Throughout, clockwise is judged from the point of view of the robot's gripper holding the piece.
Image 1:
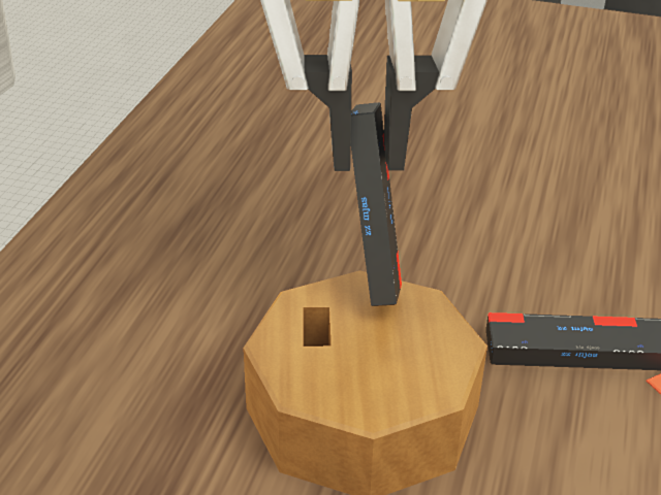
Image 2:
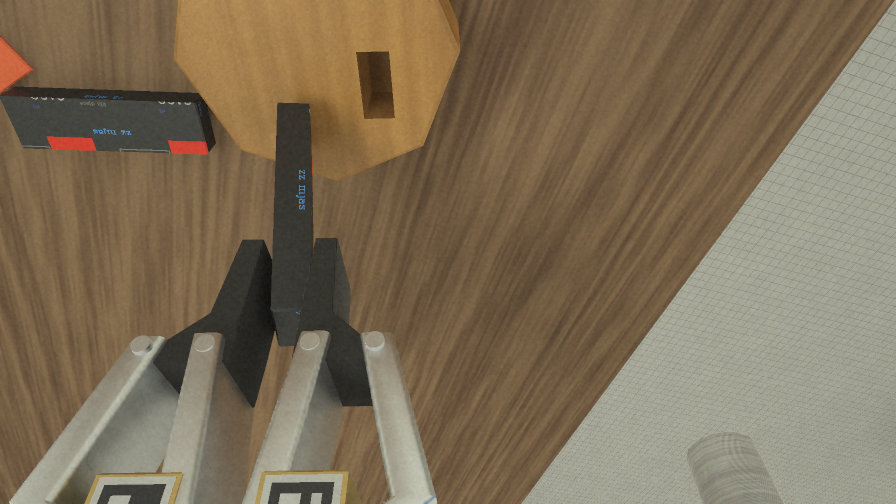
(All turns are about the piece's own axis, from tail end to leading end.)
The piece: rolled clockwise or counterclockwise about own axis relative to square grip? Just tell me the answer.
clockwise
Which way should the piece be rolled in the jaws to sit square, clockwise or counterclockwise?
counterclockwise
